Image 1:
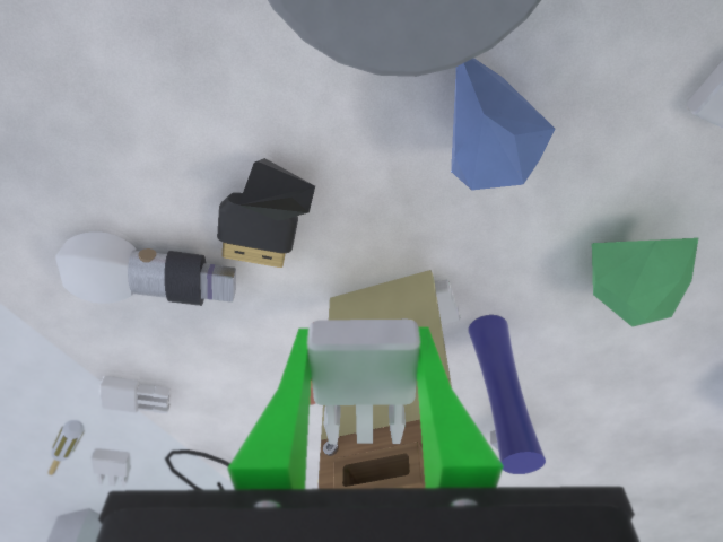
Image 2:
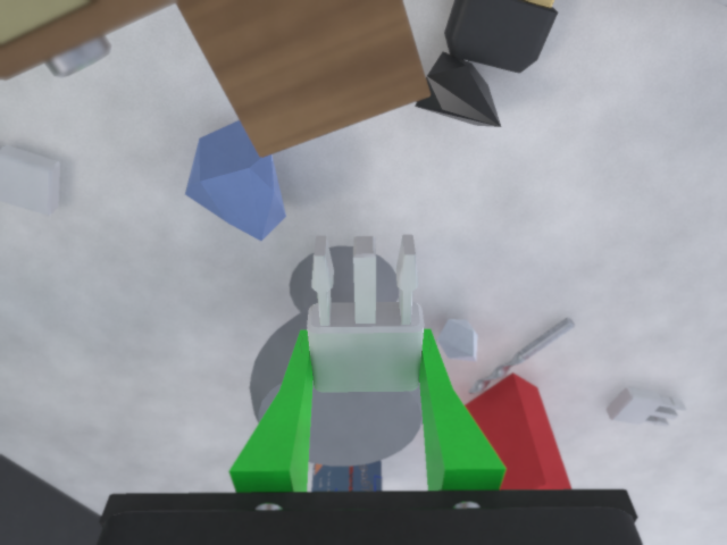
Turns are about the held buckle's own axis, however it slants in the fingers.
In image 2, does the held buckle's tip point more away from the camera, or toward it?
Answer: toward
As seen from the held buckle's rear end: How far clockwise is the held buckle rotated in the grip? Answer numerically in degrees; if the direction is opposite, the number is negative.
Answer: 0
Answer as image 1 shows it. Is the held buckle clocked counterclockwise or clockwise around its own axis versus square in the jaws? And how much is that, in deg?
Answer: 0°
